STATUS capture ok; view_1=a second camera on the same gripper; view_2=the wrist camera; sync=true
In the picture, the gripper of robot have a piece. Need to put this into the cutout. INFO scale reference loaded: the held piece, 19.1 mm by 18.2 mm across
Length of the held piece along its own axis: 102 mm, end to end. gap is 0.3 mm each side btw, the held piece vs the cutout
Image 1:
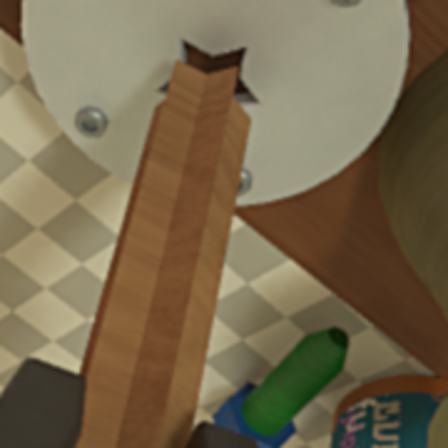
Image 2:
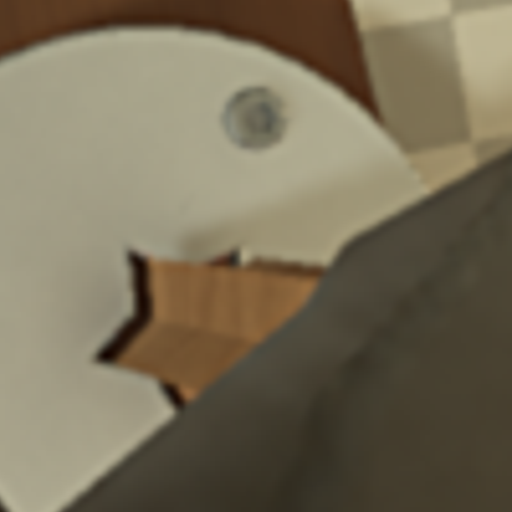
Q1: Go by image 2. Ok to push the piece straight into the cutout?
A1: Yes. It's lined up and straight, so push it straight in.

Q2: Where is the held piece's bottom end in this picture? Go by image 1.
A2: (204, 97)

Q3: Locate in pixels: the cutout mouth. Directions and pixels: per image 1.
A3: (209, 83)

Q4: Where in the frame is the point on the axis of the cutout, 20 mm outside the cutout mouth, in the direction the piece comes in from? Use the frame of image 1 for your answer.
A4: (193, 147)

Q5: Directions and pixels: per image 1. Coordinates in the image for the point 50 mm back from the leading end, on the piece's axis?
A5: (160, 282)

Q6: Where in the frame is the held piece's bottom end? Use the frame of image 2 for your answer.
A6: (201, 333)

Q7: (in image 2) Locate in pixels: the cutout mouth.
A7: (185, 328)

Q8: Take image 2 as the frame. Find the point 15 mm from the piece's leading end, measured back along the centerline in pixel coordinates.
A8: (247, 344)

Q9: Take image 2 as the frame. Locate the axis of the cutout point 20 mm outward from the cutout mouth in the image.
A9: (246, 344)

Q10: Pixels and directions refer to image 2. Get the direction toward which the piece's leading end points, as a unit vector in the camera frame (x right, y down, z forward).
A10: [-0.46, -0.06, 0.89]

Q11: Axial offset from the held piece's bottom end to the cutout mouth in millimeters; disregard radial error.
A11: 4.8 mm

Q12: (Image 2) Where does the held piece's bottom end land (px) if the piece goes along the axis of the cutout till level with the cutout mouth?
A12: (187, 330)

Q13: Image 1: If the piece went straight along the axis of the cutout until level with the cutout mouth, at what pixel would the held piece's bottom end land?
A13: (208, 83)
